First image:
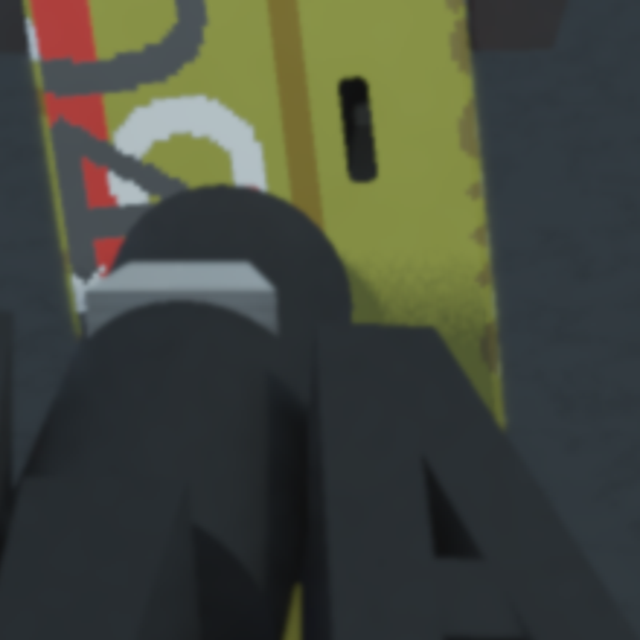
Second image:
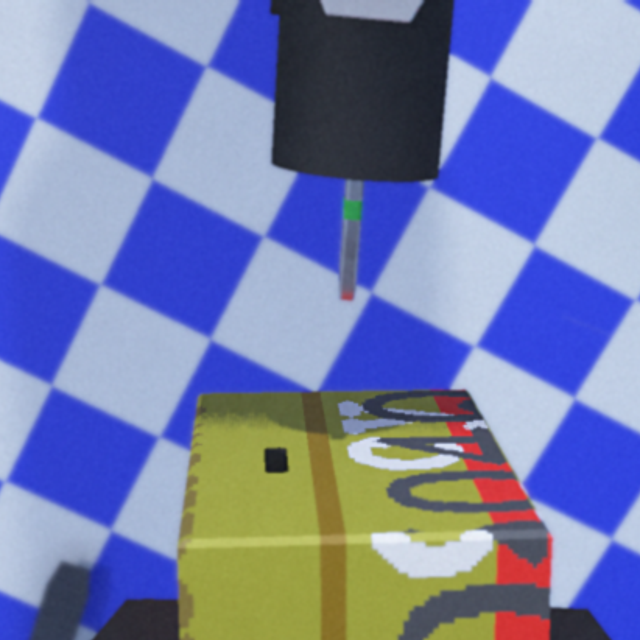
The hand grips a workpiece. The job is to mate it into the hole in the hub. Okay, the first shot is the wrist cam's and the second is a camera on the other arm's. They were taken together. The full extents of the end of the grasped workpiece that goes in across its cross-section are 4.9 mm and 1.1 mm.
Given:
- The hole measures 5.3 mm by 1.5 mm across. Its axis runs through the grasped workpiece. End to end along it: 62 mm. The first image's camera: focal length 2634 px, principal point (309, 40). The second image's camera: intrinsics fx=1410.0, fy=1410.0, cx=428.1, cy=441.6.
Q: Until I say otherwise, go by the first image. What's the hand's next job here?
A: Tilt the workpiece's back end 4.2 deg right, pivoting on its tip. Twist it 3.3 deg counterclockwise, as seen from its back end. Shift the workpiece 4 mm right and 1 mm towards the camera. Then slide it straight in.
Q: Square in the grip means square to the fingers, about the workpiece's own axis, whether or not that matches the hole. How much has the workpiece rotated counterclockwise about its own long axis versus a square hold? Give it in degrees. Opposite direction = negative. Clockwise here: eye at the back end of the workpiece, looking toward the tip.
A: 6.1
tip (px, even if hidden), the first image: (253, 231)
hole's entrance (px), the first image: (357, 130)
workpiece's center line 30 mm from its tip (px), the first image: (135, 601)
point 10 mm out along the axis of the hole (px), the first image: (354, 215)
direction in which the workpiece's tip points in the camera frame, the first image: [0.11, -0.33, 0.94]
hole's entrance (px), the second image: (276, 460)
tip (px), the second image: (346, 293)
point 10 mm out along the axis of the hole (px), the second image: (273, 300)
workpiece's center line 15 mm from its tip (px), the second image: (365, 34)
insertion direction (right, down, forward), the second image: [-0.02, 0.96, 0.29]
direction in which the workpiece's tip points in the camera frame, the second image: [-0.09, 0.95, 0.30]
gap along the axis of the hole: 10 mm
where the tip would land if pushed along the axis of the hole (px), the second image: (346, 457)
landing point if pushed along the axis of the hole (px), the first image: (264, 142)
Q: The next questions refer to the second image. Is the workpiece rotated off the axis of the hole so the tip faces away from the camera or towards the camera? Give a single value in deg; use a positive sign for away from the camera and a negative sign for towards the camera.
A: 0.7
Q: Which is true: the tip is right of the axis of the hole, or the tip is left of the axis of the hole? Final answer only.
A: right
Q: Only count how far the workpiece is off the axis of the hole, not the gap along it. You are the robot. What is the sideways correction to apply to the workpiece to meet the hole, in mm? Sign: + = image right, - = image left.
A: -4 mm
